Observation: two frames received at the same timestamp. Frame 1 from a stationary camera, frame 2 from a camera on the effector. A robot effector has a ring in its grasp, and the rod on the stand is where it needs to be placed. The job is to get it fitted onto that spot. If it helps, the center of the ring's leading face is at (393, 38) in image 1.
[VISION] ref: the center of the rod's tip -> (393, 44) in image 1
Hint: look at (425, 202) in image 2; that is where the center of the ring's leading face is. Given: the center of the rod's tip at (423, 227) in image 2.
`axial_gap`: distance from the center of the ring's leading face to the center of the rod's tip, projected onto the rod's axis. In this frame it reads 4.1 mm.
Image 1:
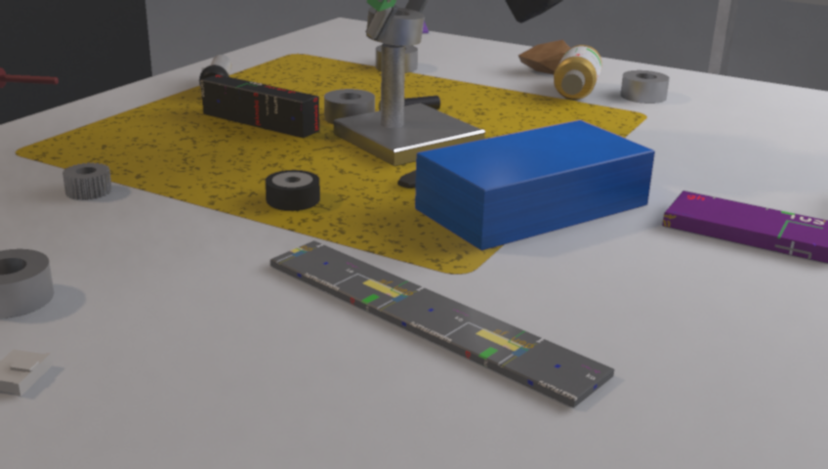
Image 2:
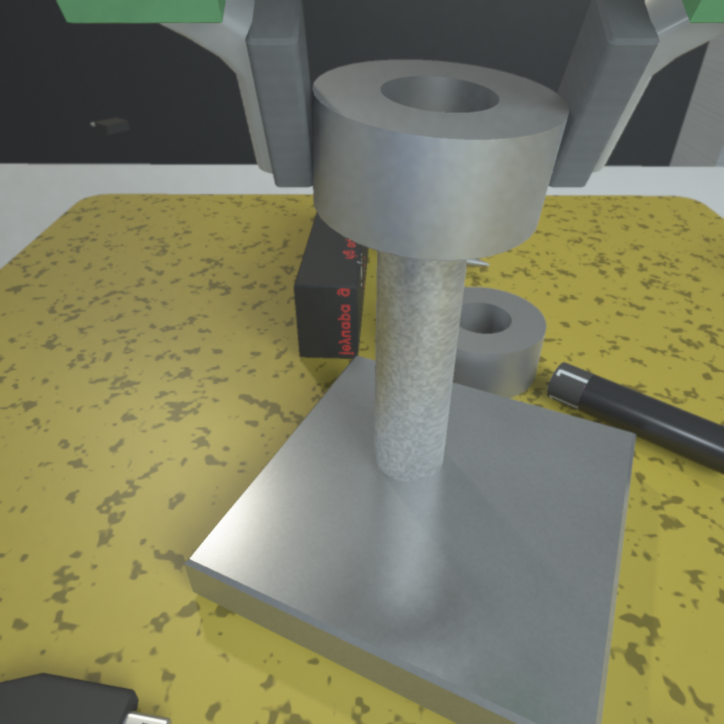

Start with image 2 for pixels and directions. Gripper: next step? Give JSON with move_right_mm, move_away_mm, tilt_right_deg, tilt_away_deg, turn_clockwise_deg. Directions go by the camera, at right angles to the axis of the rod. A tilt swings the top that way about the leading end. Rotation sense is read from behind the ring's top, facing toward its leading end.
{"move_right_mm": 0.1, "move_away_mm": 0.2, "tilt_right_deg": -4, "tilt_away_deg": 4, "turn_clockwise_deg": 0}
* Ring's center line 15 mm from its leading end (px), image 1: (396, 14)
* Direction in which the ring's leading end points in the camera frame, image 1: [-0.12, 0.90, 0.41]
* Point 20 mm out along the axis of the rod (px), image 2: (432, 92)
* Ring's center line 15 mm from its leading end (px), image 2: (438, 102)
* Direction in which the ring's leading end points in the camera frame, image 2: [-0.05, 0.75, 0.66]
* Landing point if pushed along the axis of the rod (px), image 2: (423, 227)
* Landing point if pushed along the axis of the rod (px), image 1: (393, 44)
